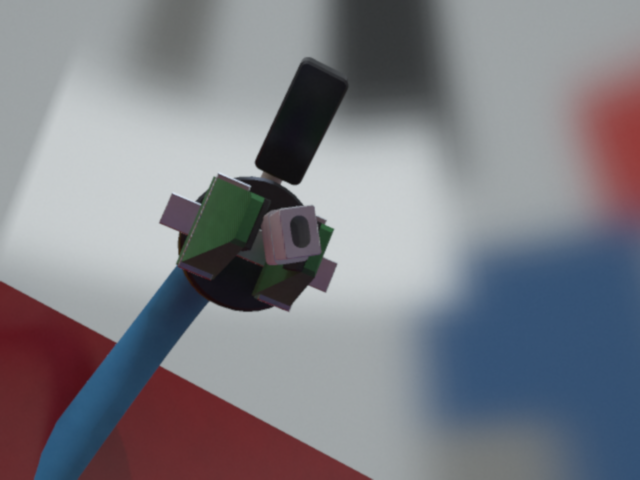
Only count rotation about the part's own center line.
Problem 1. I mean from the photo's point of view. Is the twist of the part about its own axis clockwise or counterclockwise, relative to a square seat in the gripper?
counterclockwise

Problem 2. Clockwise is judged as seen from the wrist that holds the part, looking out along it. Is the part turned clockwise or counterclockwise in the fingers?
clockwise

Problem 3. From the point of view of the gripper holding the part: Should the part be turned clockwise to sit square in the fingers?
no

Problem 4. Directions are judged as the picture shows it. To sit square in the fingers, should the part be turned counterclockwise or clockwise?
clockwise
